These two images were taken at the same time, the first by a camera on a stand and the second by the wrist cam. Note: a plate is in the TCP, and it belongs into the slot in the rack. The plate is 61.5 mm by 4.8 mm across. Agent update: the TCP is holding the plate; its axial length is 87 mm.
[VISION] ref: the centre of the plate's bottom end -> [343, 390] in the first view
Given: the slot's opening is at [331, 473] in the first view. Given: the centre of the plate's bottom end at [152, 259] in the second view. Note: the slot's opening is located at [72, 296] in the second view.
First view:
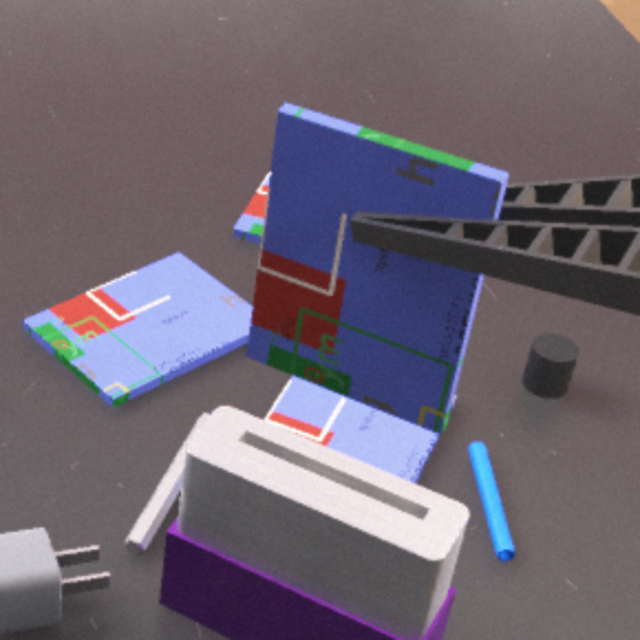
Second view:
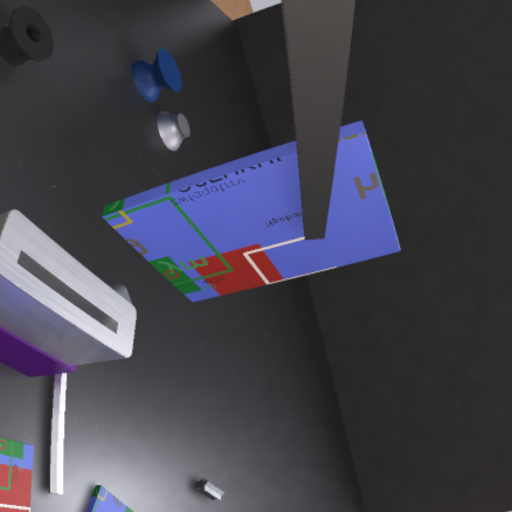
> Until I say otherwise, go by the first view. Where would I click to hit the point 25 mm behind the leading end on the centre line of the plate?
[355, 325]
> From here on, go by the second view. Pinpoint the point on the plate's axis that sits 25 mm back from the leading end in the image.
[211, 242]
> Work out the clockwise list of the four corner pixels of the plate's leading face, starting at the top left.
[104, 206], [192, 292], [192, 302], [101, 217]
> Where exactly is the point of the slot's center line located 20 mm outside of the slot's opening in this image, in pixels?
[109, 287]
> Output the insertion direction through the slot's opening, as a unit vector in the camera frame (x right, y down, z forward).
[-0.92, 0.24, 0.30]
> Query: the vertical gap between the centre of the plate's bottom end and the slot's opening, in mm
40.1
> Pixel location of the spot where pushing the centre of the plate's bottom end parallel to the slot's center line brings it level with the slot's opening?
[74, 280]
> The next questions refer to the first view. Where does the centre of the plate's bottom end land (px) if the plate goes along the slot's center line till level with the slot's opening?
[324, 487]
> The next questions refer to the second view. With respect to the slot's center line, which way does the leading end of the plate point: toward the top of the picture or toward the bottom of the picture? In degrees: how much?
1 degree down
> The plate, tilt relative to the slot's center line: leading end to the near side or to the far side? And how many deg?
0 degrees
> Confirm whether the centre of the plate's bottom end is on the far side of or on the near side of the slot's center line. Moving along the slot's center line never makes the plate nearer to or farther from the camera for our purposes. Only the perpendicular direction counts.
far side
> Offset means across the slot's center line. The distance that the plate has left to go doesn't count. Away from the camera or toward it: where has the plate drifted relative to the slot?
Away from it
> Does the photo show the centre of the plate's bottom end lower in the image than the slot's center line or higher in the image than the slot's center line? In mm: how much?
6.0 mm higher
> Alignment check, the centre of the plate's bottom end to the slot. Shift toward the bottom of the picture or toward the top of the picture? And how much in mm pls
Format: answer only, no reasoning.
6.0 mm down
